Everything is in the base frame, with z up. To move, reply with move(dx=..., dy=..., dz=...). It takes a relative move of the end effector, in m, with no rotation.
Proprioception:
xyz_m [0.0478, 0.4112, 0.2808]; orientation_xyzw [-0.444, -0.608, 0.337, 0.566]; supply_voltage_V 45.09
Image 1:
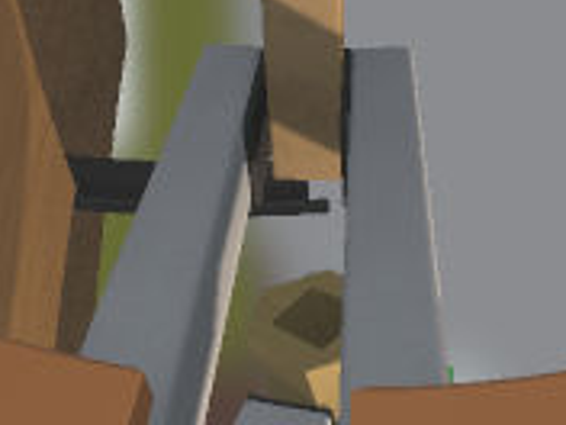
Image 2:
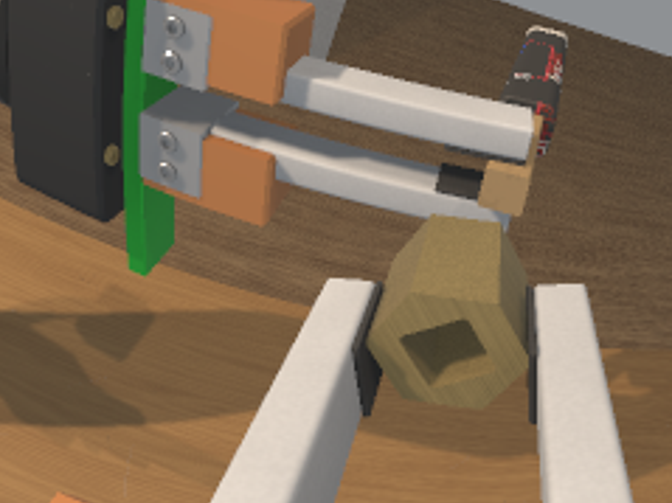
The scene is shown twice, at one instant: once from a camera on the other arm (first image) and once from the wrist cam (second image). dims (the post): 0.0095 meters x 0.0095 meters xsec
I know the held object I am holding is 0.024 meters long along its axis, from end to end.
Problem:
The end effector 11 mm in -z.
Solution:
move(dx=0.0000, dy=0.0000, dz=-0.0110)
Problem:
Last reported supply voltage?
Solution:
45.09 V
